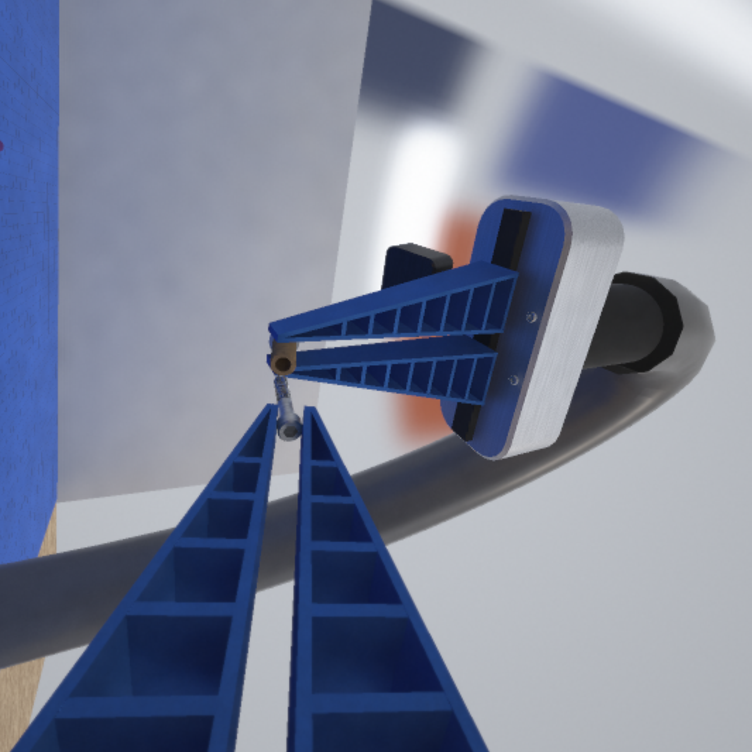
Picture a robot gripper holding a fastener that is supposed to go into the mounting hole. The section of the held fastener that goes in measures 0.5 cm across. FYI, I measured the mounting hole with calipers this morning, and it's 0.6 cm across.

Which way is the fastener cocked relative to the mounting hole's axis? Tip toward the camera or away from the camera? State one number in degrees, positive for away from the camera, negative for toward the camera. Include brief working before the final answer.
Tip at (280,380)
30 mm back along its center line: (289,428)
If it were straight, that would be at (277,428)
The difference has a component of 0.8 px away from the camera
At about 2.81 px/mm, that's 0.8 / 2.81 = 0.3 mm
Its tail end leans asin(0.3 / 30) = 1° that way, so its tip points toward the camera
So: -1

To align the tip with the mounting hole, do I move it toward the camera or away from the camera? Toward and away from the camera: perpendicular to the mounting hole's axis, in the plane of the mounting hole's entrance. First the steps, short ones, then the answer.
Tip at (280,380), mounting hole at (283,364)
Gap along the axis ≈ 4.7 mm
Pushed straight in, it lands at (280,374)
Its miss has a component of 10.4 px away from the camera
Scale that way ≈ 2.37 px/mm
Offset = 10.4 / 2.37 = 4.4 mm
So: Toward

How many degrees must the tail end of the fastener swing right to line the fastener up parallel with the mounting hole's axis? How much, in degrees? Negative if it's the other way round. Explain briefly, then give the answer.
Tip at (280,380)
30 mm back along its center line: (289,428)
If it were straight, that would be at (277,428)
The difference has a component of 12.5 px right
At about 3.32 px/mm, that's 12.5 / 3.32 = 3.8 mm
Its tail end leans asin(3.8 / 30) = 7° that way, so its tip points left
So: -7

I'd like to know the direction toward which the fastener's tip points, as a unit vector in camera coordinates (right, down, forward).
[-0.24, -0.35, 0.90]

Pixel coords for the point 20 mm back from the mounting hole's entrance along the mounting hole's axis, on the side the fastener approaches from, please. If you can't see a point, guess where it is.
(281,391)

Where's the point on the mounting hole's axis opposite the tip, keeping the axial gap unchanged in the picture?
(282,370)
